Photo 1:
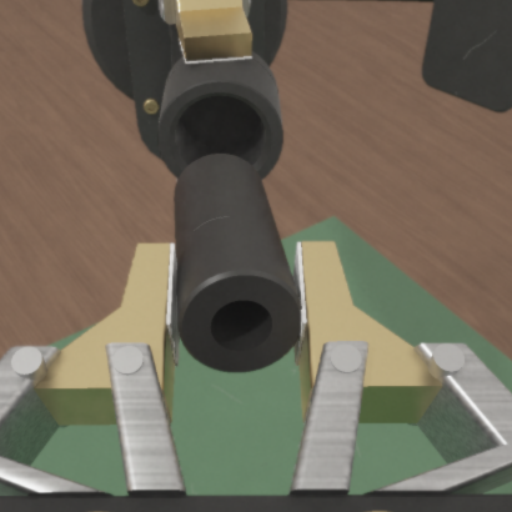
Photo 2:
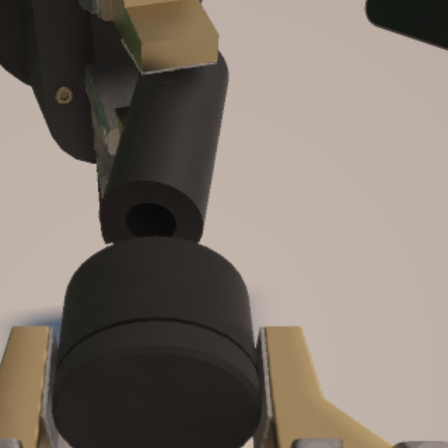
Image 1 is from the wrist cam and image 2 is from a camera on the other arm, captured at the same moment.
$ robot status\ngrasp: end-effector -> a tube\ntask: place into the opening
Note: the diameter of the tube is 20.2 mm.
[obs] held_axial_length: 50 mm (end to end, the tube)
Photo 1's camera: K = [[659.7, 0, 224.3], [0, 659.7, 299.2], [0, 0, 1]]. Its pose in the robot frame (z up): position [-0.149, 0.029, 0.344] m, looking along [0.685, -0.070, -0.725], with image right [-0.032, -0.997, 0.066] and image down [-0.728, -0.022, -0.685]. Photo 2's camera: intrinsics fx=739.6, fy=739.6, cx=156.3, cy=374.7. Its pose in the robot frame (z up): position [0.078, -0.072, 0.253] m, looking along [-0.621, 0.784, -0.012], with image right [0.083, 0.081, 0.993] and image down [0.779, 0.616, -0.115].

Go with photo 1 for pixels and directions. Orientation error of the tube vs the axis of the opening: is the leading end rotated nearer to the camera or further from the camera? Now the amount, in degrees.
9° further

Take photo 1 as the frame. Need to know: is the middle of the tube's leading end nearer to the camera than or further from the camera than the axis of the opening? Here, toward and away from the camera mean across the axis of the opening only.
Further

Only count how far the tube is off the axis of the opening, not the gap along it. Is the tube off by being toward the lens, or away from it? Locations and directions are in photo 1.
Away from the lens, 1.1 mm.

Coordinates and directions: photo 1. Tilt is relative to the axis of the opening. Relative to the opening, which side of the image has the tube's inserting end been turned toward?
Left
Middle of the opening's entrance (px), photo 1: (220, 141)
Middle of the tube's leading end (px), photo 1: (219, 197)
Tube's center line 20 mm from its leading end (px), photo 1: (226, 239)
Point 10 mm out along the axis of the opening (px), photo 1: (219, 162)
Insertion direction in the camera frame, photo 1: [0.01, -0.67, 0.74]
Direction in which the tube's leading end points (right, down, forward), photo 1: [-0.08, -0.54, 0.84]
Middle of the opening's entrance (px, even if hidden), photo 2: (156, 307)
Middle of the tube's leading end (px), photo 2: (150, 222)
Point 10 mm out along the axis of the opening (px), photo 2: (156, 268)
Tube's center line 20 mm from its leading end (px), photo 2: (166, 156)
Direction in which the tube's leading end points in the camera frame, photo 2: [-0.15, 0.80, -0.58]
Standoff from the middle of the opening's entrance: 23.1 mm
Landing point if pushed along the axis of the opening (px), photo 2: (150, 307)
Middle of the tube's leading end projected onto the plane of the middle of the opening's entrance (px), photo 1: (220, 145)

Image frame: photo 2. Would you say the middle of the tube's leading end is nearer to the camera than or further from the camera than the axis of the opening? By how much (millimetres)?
0.0 mm

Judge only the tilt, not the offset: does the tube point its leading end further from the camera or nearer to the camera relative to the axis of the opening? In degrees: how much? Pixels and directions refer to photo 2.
5° further

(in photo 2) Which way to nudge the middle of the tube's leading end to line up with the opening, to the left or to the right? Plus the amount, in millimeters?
1.1 mm right

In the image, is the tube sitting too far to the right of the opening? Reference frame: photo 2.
No
